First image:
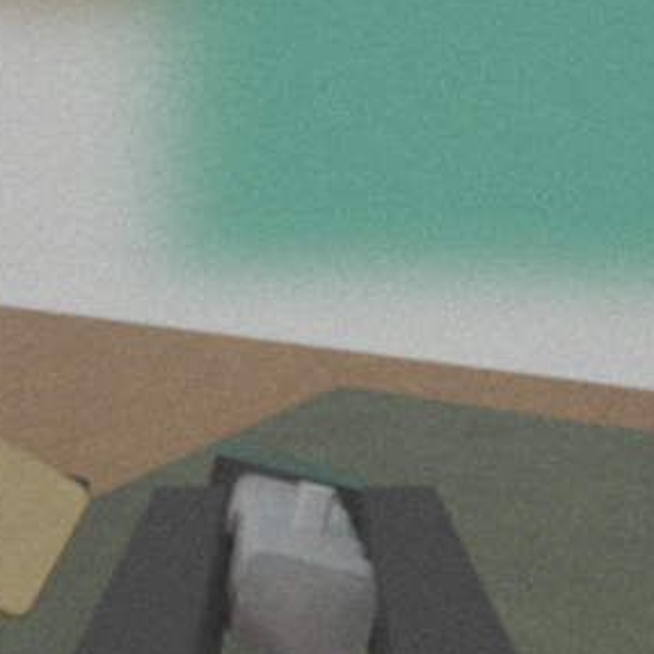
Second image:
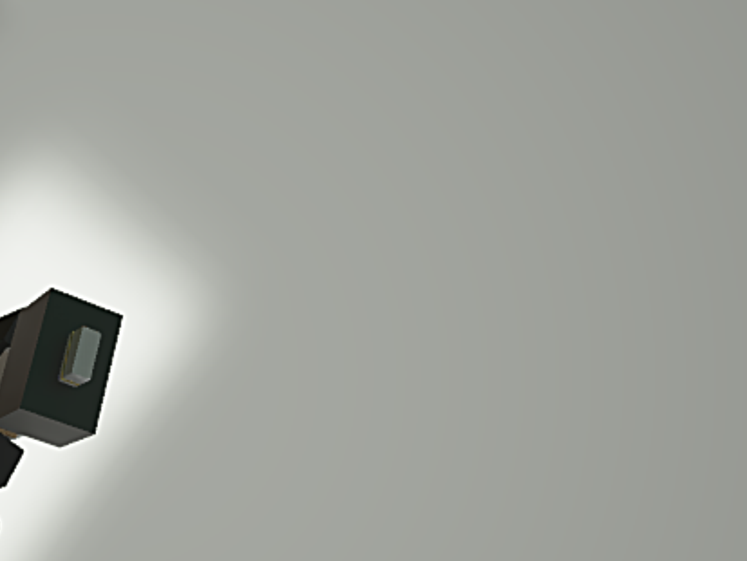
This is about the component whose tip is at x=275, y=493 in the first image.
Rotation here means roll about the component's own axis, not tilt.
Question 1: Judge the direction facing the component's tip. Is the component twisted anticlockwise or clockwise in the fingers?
Anticlockwise
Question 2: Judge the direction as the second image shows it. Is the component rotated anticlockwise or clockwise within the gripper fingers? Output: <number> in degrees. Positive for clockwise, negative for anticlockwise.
-14.7
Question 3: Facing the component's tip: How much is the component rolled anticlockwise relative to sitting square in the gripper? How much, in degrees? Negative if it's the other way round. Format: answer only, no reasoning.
14.7
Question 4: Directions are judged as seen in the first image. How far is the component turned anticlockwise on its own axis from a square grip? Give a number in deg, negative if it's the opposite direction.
-14.7
